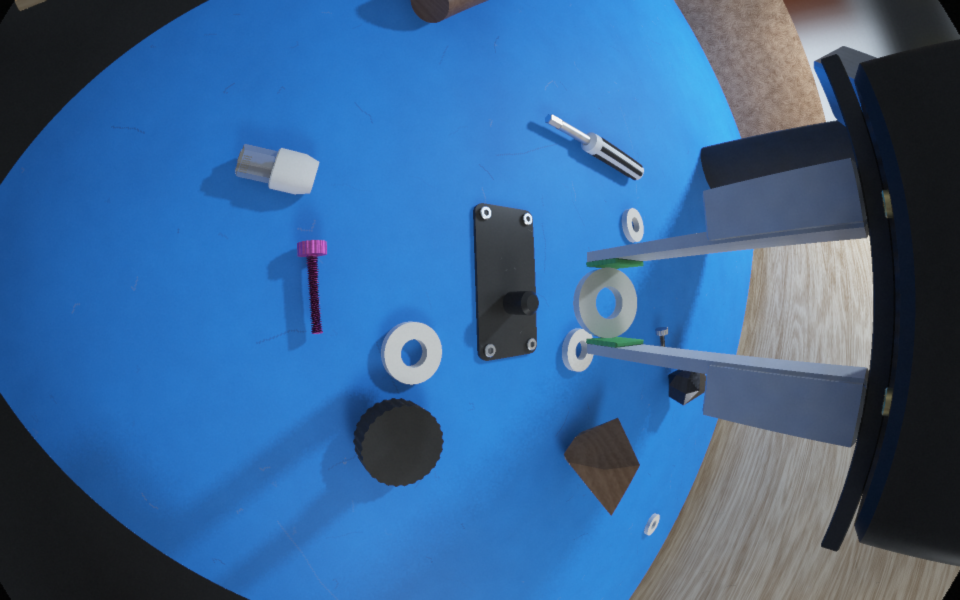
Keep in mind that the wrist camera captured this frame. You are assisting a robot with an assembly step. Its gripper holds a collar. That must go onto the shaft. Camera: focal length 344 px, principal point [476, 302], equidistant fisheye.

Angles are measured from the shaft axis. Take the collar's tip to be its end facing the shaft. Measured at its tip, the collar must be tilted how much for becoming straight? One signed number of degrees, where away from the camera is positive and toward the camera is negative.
-24°

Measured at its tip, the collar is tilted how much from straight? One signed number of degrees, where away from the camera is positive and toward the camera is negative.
+24°
